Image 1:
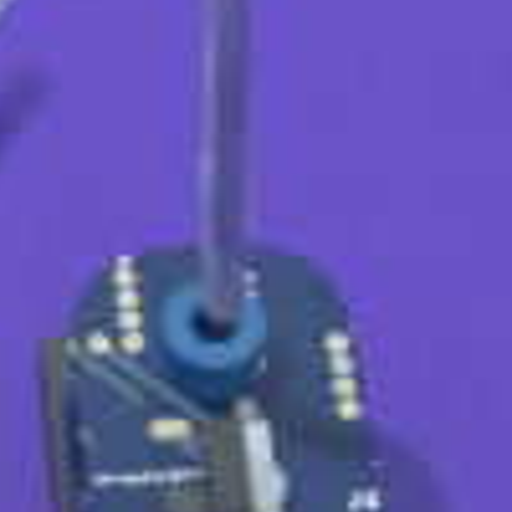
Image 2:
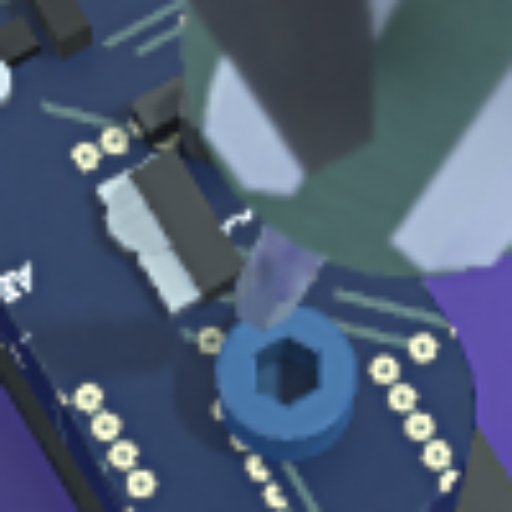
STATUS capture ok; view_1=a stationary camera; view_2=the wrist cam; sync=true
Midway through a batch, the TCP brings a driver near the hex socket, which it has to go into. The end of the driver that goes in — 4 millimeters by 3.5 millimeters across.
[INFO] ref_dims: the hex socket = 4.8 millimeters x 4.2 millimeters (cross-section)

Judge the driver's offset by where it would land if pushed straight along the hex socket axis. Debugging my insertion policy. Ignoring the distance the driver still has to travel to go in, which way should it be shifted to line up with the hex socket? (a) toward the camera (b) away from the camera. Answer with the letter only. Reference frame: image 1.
b
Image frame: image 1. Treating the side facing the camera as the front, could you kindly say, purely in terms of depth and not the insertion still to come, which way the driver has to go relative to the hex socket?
Toward the back
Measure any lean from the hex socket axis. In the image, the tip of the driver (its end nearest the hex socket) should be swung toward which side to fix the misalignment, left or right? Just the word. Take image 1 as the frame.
left
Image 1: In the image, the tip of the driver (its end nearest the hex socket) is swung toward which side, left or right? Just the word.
right
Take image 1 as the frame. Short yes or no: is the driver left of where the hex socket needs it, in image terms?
No
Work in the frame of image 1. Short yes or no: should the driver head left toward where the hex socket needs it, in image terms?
Yes
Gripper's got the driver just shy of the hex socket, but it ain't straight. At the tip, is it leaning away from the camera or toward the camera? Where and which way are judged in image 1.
Toward
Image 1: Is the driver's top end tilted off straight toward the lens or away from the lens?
Away from the lens, 8 degrees.
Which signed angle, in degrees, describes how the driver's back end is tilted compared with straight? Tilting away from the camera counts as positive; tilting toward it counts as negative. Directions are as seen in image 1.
+8°
